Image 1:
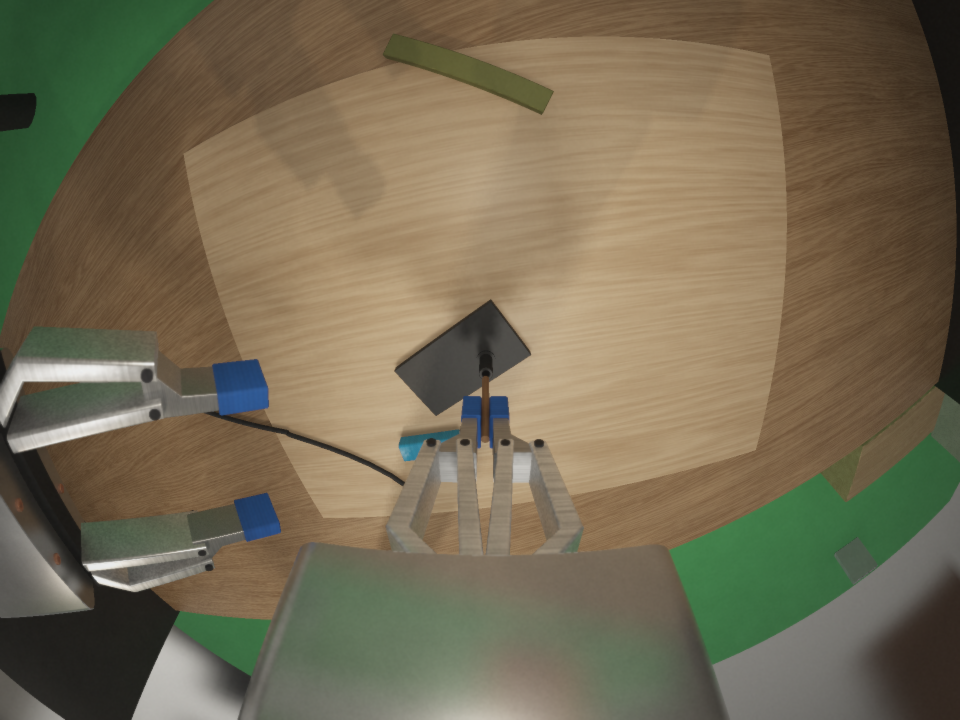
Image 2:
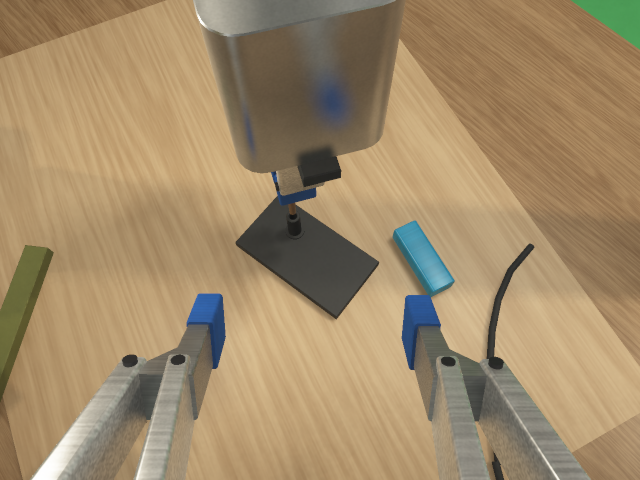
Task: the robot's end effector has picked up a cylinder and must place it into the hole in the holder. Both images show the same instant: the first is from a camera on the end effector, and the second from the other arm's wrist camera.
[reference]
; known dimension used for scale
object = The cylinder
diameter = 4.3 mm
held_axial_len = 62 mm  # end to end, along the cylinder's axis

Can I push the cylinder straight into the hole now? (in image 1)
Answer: Yes. It's lined up and straight, so slide it straight in.
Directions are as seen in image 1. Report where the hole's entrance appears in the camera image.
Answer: (485, 374)
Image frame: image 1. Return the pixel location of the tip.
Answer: (485, 378)
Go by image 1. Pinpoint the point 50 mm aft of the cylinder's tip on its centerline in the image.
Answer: (485, 424)
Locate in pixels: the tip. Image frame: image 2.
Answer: (292, 211)
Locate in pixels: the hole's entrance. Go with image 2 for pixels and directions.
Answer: (293, 215)
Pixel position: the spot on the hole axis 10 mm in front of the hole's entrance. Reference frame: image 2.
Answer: (292, 208)
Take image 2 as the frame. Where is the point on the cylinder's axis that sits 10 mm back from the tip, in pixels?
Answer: (291, 204)
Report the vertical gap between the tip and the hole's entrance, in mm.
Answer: 6.2 mm
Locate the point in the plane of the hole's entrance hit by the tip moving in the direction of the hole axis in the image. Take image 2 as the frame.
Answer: (293, 216)
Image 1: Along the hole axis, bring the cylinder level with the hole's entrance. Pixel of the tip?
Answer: (485, 374)
